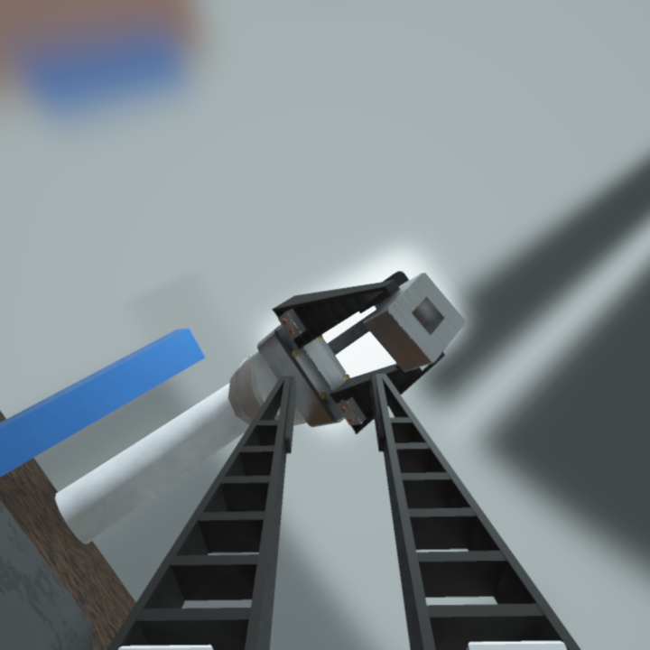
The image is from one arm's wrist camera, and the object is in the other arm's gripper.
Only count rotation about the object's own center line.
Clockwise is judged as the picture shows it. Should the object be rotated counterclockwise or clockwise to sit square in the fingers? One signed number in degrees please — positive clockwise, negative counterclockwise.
8

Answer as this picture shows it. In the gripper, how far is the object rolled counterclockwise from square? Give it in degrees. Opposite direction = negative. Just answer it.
8
